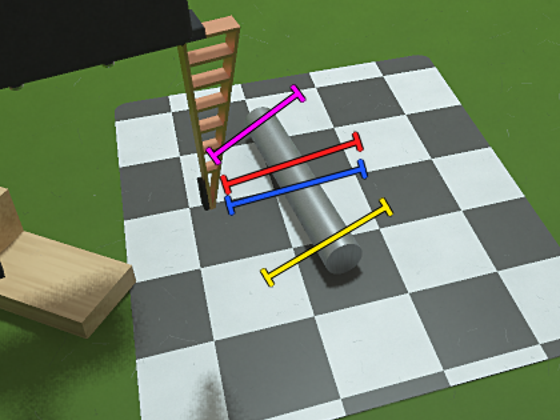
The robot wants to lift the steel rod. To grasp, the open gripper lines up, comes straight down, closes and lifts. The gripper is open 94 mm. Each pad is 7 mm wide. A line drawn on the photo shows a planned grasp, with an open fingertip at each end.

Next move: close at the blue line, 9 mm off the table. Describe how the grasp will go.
It's held firmly, and lifts cleanly.
